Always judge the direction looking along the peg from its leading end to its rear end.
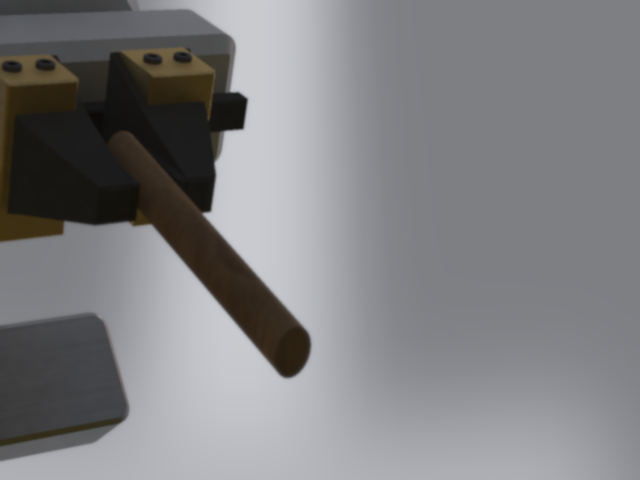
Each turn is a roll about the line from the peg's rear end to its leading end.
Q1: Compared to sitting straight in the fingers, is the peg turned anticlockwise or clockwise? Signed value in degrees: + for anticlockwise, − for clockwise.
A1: +17

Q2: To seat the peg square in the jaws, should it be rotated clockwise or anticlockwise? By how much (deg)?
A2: 17° clockwise
